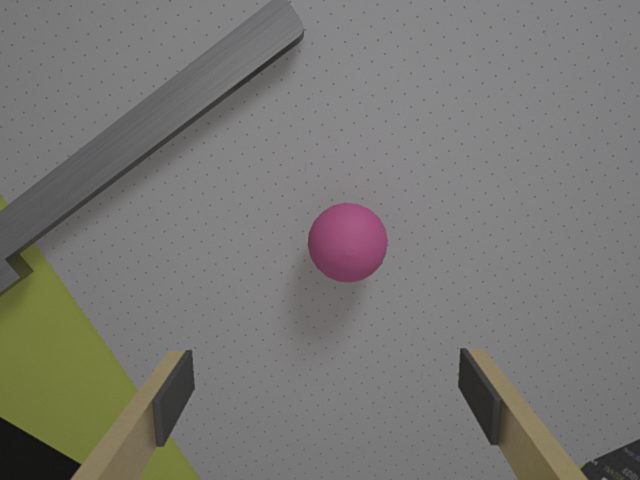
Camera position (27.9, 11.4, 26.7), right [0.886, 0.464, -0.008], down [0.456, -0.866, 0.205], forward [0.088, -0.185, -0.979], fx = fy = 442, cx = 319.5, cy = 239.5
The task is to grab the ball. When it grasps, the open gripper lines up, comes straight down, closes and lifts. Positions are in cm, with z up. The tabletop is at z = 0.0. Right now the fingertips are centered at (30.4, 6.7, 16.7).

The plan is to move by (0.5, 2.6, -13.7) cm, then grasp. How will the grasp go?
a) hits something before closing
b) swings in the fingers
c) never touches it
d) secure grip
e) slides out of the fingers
e

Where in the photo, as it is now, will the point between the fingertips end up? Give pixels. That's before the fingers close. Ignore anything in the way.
(354, 208)

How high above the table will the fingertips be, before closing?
3.0 cm
